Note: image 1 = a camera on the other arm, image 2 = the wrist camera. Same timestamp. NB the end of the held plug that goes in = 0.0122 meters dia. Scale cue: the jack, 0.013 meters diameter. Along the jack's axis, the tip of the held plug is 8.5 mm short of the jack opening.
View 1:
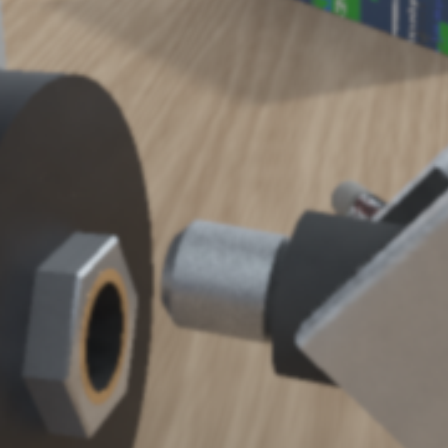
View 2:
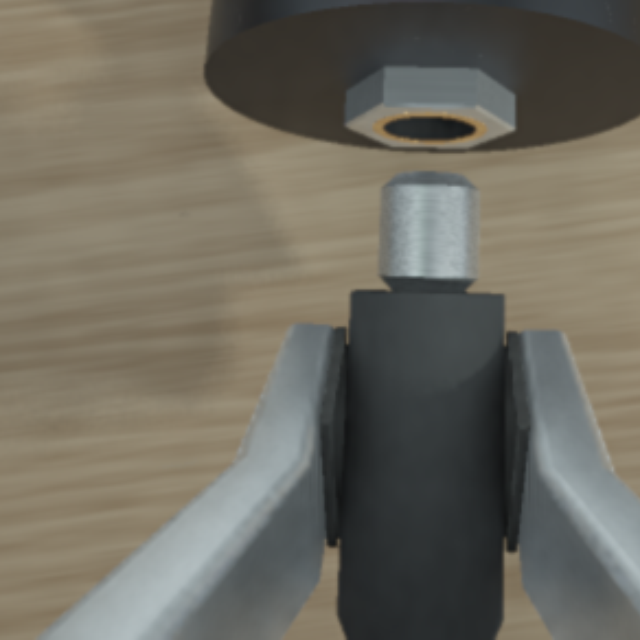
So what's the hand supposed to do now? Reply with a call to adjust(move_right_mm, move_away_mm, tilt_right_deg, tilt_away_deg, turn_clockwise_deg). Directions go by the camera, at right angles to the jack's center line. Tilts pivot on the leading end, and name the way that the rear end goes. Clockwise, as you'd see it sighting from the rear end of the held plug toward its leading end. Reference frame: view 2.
adjust(-0.3, 8.9, 0, -5, 0)
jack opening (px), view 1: [104, 336]
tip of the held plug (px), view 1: [172, 271]
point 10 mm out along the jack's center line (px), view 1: [187, 345]
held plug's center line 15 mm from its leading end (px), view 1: [302, 294]
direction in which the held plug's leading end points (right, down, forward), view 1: [-0.96, -0.18, 0.21]
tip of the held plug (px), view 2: [430, 175]
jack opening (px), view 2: [429, 129]
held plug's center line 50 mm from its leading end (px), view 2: [419, 626]
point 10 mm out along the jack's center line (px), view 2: [428, 201]
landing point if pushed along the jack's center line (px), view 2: [432, 109]
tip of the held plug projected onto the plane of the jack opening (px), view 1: [101, 264]
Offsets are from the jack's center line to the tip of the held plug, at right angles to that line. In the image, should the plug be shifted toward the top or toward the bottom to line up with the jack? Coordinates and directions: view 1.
Toward the bottom
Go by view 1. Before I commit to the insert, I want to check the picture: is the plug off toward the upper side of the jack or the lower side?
It's off toward the upper side in the picture.
